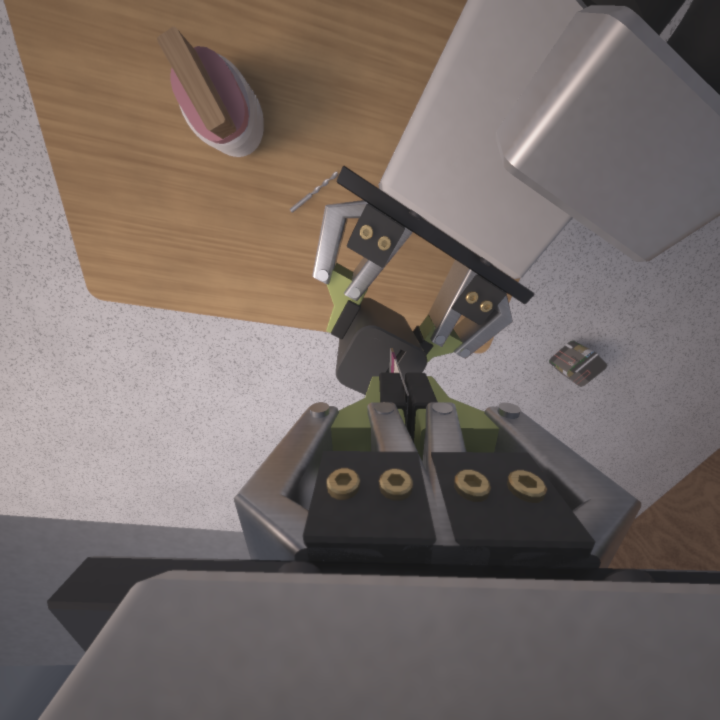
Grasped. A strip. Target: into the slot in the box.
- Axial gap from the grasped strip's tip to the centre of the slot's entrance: 7 mm
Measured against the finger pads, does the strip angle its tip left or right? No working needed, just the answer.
Left
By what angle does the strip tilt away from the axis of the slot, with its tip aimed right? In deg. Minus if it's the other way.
-0.8
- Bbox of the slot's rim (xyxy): [381, 349, 405, 380]
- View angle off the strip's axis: 28.6°
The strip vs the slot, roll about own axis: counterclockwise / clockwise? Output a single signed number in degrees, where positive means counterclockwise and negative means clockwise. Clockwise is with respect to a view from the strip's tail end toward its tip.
30.2
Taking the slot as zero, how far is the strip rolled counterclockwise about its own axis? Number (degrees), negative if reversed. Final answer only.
30.2
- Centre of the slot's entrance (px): (393, 365)
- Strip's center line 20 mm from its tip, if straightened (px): (398, 391)
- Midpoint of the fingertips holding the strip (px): (401, 399)
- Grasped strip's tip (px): (390, 364)
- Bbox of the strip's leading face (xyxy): [389, 347, 392, 380]
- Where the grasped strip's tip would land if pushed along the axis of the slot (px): (388, 357)
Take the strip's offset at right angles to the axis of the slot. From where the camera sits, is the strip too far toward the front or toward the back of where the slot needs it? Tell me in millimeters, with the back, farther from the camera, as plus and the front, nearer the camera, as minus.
-4 mm
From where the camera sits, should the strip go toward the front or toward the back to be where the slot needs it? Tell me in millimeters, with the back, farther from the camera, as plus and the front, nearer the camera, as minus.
+4 mm
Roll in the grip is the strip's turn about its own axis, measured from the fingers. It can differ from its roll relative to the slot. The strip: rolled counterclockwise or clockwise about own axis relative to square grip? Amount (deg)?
0.2° counterclockwise
